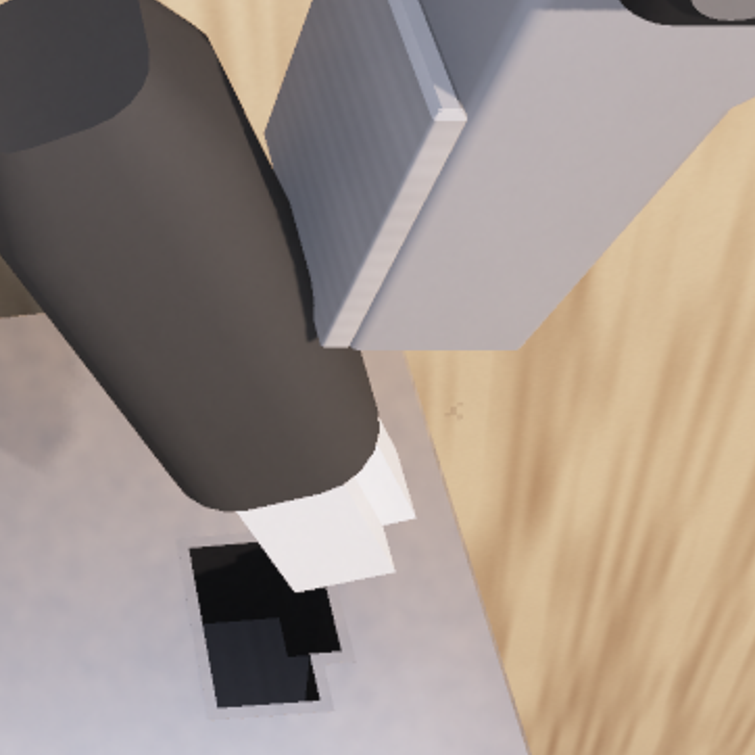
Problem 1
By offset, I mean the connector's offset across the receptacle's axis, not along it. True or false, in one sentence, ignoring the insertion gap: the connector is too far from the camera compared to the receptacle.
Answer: True, it is too far from the camera.
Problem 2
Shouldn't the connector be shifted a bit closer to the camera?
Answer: Yes
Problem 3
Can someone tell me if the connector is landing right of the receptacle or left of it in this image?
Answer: It's landing right of it.
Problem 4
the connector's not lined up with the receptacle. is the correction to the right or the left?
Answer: to the left
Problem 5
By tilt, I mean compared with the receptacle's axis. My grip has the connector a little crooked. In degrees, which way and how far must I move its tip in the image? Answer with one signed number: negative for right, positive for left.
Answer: 16.5°
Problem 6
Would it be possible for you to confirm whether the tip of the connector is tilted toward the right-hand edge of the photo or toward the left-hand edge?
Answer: It is tilted toward the right-hand edge.
